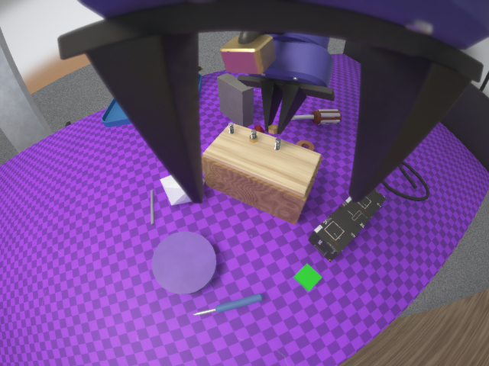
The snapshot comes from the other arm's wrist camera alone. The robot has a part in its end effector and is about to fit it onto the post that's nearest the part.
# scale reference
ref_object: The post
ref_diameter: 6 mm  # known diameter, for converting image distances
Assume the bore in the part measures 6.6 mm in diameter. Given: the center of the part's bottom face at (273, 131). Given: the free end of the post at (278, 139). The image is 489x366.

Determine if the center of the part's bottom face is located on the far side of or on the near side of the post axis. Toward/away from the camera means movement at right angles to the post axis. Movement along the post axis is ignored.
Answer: near side
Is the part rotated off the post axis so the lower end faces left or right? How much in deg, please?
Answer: Hard to tell from this view: probably between 2° right and 35° right. I'd look again from closer, or from another side.
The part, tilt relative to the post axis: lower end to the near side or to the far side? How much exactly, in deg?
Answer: Hard to tell from this view: probably between 19° to the near side and 14° to the far side. A closer look or another angle would help.
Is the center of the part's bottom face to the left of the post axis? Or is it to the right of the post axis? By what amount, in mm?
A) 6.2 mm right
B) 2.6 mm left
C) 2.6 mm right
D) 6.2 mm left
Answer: D
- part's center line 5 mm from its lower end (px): (273, 127)
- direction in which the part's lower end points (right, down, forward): [0.14, 0.65, 0.74]
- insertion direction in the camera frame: [0.01, 0.60, 0.80]
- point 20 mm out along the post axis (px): (279, 125)
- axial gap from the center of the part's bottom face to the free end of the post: 16.0 mm
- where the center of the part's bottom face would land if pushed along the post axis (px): (272, 142)
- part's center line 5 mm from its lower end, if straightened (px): (273, 127)
